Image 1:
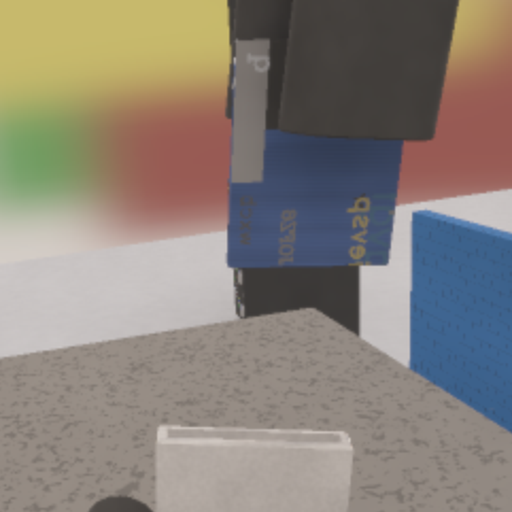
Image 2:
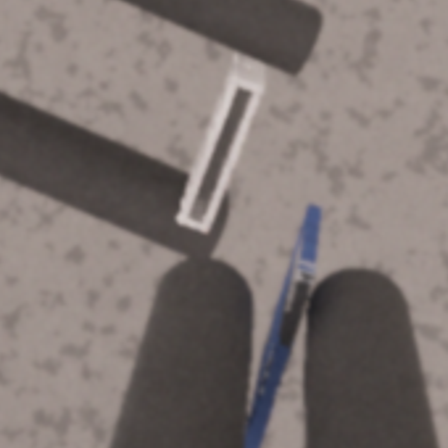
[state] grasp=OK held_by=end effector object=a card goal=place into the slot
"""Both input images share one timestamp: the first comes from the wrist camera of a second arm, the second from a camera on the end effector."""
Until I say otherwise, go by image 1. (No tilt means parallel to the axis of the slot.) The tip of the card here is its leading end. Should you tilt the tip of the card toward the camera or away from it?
toward
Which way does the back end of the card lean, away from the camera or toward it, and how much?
Toward the camera, 5 degrees.
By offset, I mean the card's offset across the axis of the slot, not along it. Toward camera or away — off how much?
16.4 mm away from the camera.
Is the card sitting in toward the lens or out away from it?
out
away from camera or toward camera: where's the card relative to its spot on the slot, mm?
away from camera, 16.4 mm
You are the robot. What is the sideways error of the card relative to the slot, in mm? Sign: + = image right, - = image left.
+6.2 mm
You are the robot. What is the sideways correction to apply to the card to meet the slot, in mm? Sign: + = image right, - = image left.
-6.2 mm
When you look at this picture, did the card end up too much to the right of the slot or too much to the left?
right
